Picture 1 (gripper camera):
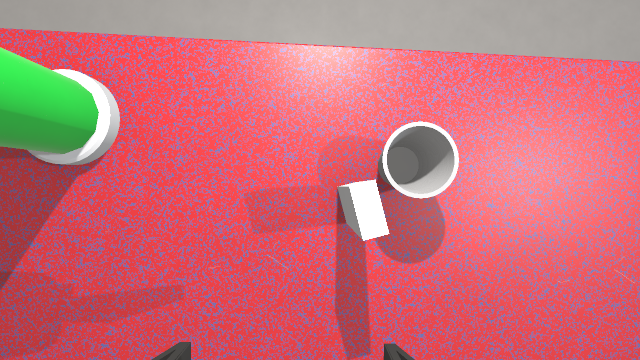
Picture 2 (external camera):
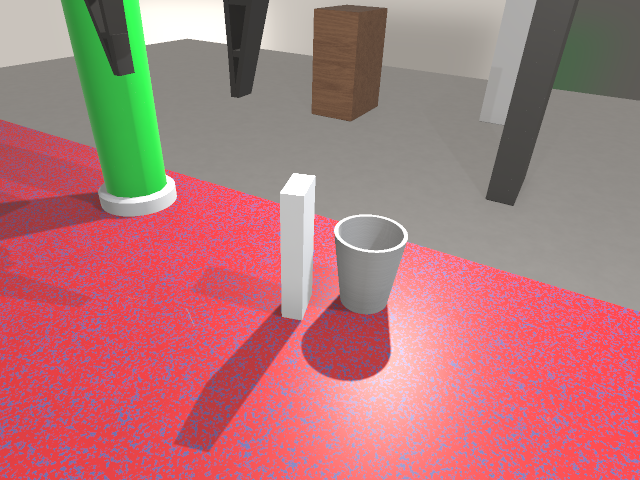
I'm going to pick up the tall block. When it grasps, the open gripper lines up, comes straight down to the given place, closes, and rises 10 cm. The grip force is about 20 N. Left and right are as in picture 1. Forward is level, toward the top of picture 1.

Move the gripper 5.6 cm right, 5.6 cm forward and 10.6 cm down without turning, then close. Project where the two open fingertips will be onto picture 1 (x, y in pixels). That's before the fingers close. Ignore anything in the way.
(314, 212) and (429, 214)

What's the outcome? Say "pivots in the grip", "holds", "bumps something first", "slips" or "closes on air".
holds

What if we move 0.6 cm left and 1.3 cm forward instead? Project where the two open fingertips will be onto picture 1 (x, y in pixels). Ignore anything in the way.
(176, 326) and (369, 327)

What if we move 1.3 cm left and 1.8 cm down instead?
(175, 339) and (350, 340)
